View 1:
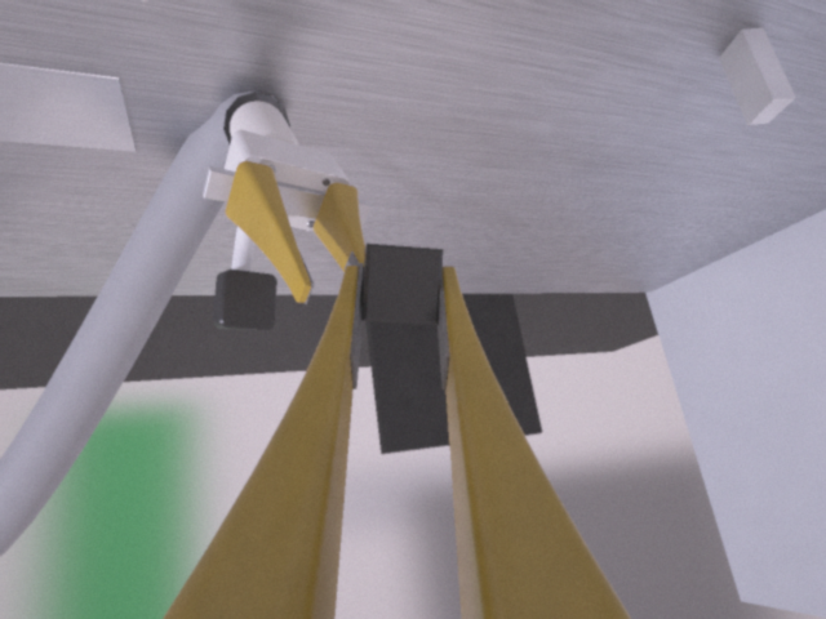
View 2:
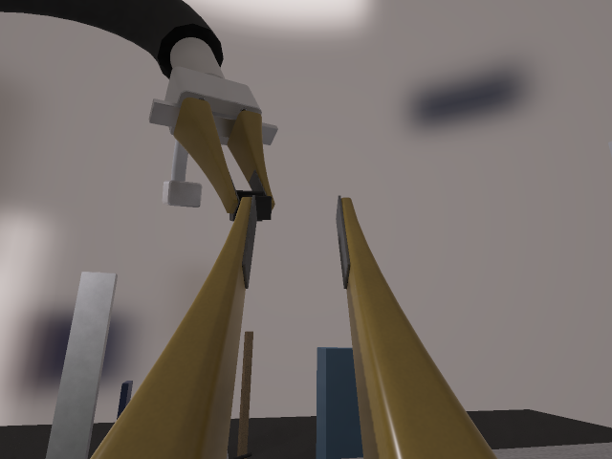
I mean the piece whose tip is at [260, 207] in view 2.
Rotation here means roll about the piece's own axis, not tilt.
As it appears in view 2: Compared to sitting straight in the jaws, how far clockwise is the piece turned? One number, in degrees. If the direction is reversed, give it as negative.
-3
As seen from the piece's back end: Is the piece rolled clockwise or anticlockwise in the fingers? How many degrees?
3° clockwise
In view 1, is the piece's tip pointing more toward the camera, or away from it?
Away
